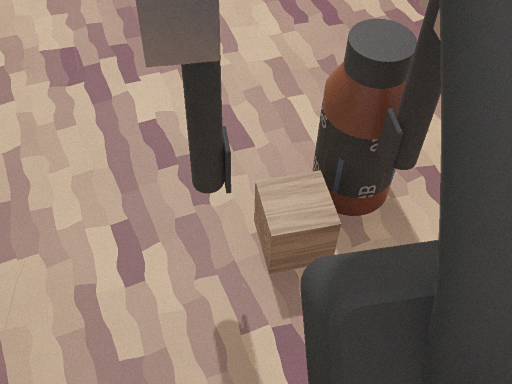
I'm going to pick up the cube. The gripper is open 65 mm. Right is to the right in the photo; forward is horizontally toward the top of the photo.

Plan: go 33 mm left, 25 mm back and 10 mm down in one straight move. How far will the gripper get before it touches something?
All the way
